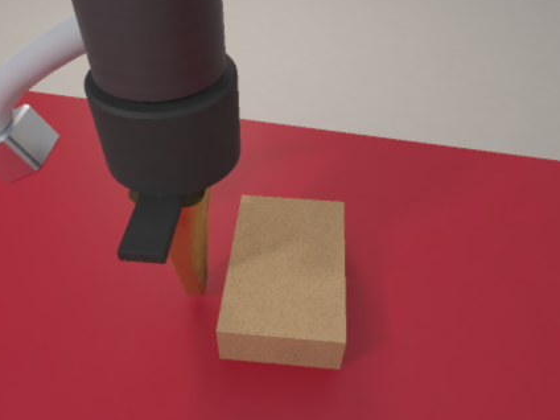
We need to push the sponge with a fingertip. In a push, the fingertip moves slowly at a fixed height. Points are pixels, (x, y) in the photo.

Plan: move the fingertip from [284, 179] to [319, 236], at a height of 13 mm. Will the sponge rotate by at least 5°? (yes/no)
yes
